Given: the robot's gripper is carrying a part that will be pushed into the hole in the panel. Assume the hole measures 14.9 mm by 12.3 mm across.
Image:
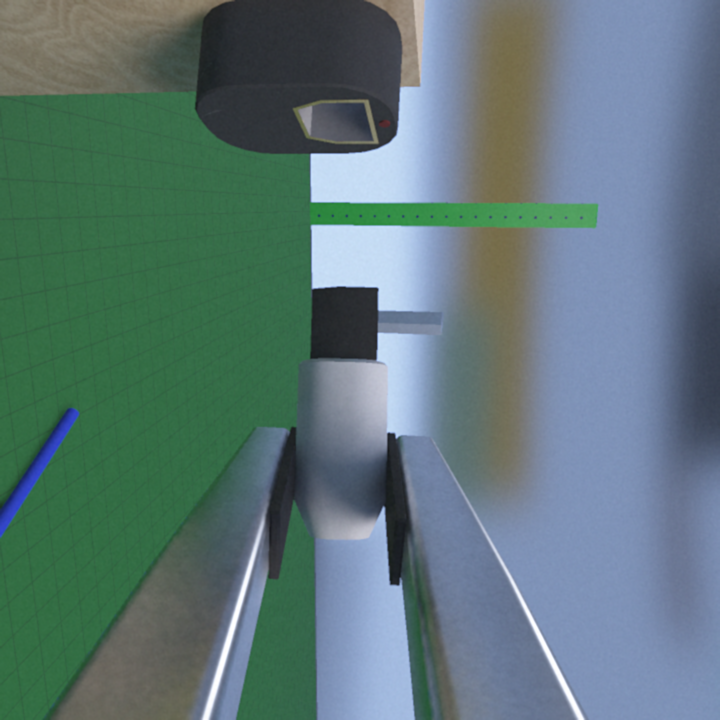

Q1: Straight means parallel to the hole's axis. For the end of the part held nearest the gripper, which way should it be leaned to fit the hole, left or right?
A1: left
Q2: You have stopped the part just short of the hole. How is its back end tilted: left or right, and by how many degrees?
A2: Right, 2°
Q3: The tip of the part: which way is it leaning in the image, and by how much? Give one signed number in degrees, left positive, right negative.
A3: 2°
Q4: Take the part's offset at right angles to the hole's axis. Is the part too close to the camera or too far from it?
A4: Too far
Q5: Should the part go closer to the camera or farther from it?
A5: Closer
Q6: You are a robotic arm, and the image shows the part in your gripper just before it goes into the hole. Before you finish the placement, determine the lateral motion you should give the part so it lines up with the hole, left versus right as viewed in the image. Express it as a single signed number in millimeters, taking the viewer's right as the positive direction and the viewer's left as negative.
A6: -3.5 mm
